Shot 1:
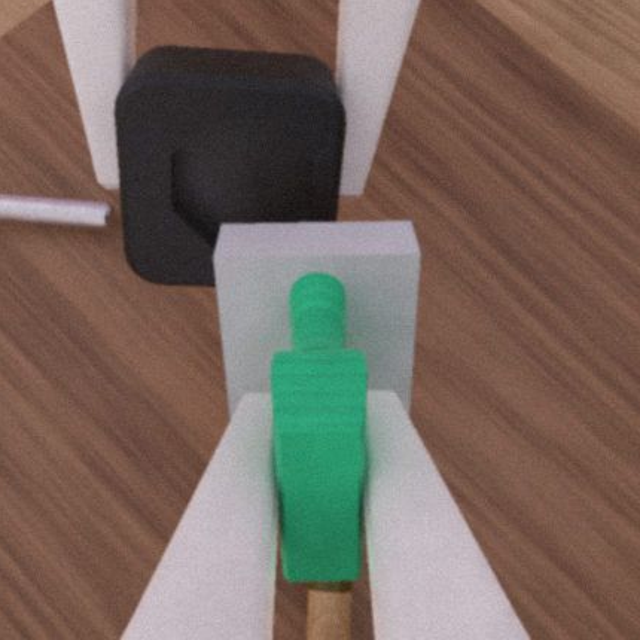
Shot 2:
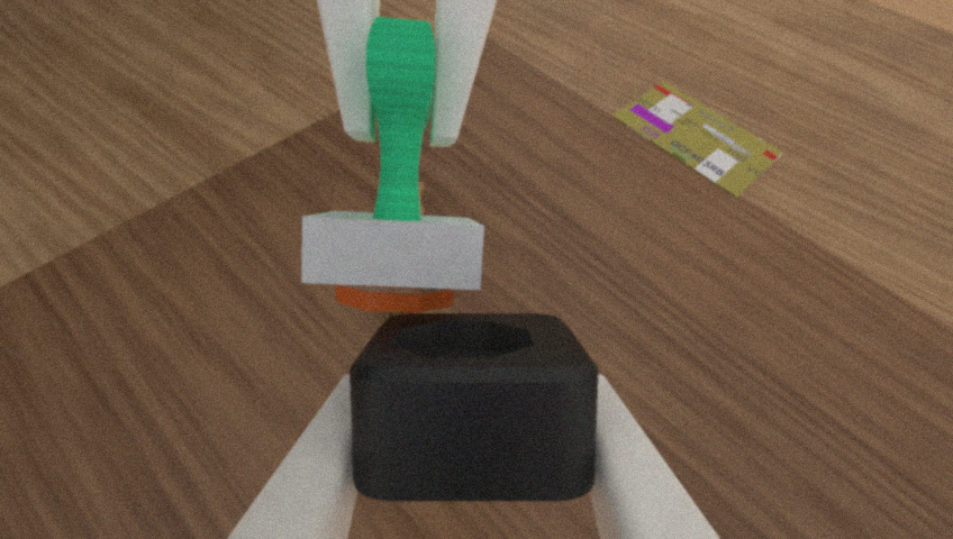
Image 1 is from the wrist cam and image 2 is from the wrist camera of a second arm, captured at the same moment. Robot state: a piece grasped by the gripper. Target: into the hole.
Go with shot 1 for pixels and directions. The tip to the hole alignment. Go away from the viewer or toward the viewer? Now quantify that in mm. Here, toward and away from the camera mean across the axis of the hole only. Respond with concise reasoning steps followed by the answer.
Shot 1: tip at [317, 291], hole at [242, 187]
Shot 2: tip at [396, 300], hole at [462, 337]
Let g be the gap along the axis, d the offset away from shot 1's camera, and s the offset to the right in shot 1
s ≈ 14.7 mm
In shot 1 it looks 20.9 mm out along the axis: 0.39 g + 0.91 d - 0.12 s = 20.9
In shot 2 it looks 9.1 mm out along the axis: 0.97 g + 0.26 d - 0.02 s = 9.1
Solving: g = 3.4 mm, d = 23.4 mm
=> 23.4 mm toward
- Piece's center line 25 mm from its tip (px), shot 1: [318, 361]
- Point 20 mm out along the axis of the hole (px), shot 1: [239, 232]
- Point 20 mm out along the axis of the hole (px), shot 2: [462, 240]
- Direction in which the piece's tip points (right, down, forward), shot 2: [-0.06, 0.99, 0.15]
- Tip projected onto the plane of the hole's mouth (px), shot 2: [396, 314]
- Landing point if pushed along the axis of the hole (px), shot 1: [316, 283]

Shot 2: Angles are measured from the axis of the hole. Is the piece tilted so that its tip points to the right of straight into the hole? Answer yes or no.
no

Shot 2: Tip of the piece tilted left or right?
Left
